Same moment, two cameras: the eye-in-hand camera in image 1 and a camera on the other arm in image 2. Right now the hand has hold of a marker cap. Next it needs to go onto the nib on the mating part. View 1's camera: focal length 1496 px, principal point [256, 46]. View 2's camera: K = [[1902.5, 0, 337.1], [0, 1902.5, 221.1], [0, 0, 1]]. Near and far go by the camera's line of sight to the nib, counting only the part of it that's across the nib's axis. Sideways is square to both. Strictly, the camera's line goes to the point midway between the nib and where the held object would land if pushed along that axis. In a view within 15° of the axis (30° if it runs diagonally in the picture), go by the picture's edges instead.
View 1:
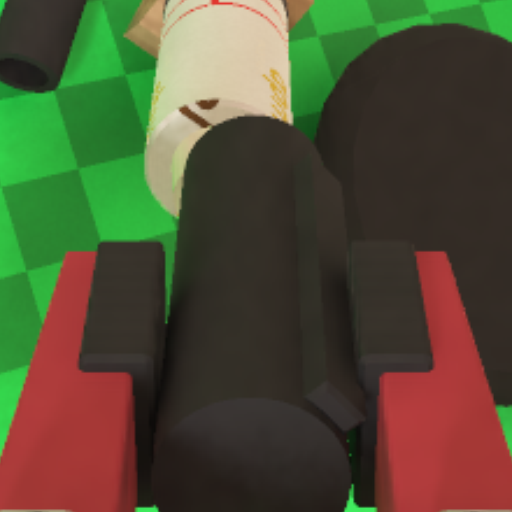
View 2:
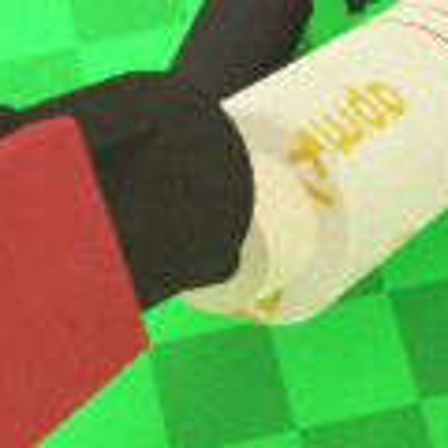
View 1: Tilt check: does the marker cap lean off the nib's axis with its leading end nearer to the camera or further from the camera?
Further
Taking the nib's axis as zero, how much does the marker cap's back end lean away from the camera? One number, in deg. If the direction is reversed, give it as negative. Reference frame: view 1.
-3
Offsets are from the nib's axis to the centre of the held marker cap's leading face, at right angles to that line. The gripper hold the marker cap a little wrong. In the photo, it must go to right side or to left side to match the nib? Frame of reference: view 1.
Left side
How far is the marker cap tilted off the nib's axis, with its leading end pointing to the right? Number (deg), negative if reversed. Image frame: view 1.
0
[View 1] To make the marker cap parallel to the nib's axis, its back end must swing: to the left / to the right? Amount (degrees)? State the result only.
0°
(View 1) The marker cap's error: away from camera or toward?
Toward the camera.
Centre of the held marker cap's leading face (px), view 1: [254, 178]
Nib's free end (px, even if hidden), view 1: [216, 218]
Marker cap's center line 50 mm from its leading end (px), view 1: [251, 442]
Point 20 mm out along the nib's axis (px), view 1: [211, 314]
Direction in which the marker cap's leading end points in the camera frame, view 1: [0.00, -0.37, 0.93]
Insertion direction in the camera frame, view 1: [0.00, -0.42, 0.91]
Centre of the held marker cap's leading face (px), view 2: [160, 176]
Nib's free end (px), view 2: [177, 270]
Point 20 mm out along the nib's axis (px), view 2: [34, 368]
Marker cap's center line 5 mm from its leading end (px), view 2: [123, 193]
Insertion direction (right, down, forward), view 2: [0.42, -0.32, 0.85]
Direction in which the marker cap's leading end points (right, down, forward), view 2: [0.44, -0.26, 0.86]
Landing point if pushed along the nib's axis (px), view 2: [194, 156]
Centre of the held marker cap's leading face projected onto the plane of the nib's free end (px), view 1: [254, 156]
